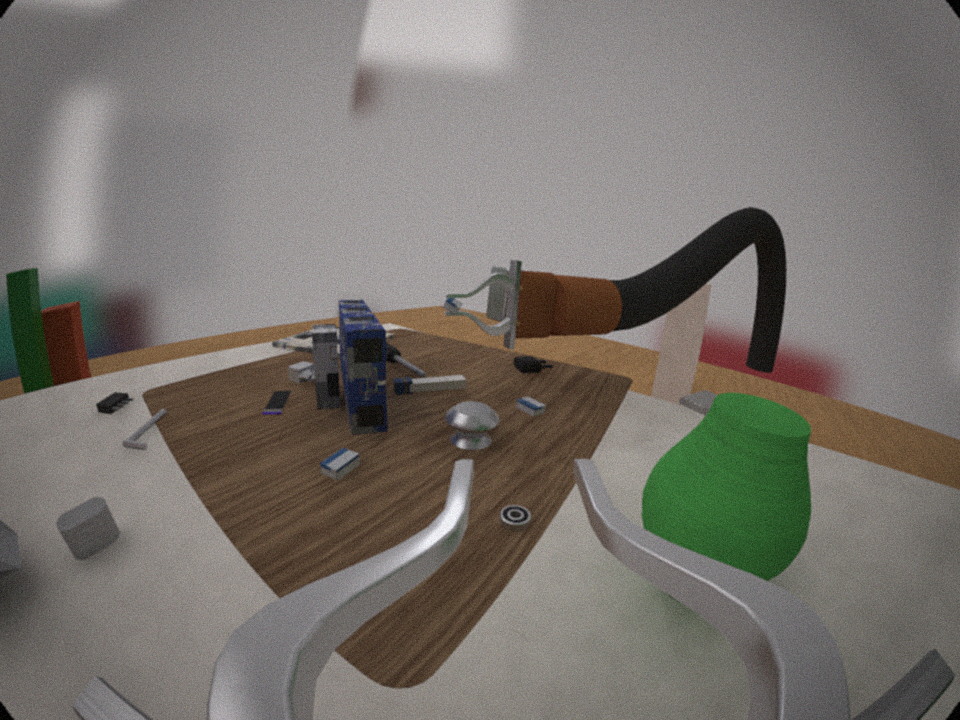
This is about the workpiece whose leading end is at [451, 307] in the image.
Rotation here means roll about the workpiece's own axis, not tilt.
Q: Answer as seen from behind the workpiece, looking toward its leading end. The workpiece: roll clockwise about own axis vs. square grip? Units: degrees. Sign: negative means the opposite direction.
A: -28

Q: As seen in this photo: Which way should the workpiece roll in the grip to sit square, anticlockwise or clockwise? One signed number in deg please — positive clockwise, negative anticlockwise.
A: -28

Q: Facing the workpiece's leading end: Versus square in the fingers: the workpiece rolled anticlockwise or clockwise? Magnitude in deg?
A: Clockwise, 28°

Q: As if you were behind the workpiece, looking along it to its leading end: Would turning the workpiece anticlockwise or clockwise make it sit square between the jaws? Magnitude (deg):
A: Clockwise, 28°
